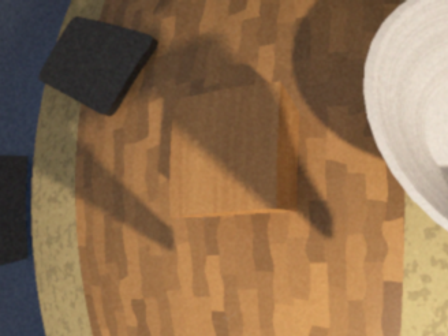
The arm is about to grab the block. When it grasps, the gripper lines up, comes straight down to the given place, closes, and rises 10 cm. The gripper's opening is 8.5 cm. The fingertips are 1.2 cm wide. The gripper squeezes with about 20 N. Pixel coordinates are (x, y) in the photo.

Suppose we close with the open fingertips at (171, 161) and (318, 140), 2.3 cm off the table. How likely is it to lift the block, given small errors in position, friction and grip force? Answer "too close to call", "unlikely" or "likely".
likely
